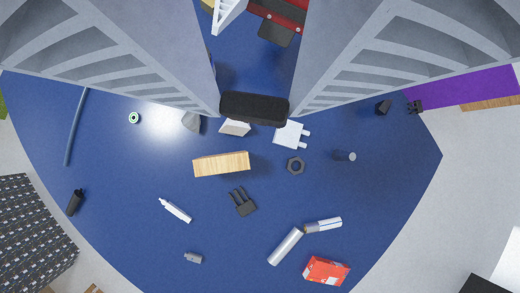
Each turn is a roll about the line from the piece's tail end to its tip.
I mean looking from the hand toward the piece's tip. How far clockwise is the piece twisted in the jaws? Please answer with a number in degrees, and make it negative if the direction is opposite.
10
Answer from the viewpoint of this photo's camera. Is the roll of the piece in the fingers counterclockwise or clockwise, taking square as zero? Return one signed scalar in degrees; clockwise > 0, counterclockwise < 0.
10
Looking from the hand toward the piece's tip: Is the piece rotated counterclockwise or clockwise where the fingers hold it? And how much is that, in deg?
clockwise, 10°
